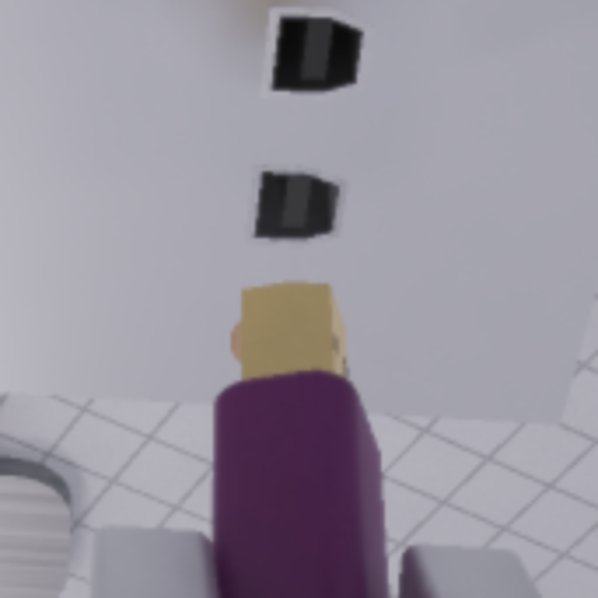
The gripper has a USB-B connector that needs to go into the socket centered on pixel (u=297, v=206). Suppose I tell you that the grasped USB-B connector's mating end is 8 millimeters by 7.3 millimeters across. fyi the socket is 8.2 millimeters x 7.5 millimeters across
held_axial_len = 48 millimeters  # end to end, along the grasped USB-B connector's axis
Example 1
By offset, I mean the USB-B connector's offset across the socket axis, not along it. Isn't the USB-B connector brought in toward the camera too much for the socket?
Yes
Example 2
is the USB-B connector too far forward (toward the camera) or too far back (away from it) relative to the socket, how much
too far forward, 7.0 mm
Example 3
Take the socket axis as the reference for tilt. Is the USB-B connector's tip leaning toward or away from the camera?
It's leaning toward the camera.
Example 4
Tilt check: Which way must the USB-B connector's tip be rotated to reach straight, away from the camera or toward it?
The tip must be rotated 7.5° away from the camera.
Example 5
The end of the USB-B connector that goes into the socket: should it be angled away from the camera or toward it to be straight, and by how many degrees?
Away from the camera, 7.5°
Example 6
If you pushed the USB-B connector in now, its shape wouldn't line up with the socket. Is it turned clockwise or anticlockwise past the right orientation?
It's turned anticlockwise past it.
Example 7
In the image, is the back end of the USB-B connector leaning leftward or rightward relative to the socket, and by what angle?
Leftward, 2.2°
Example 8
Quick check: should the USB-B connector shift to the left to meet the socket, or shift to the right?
It should shift to the right.
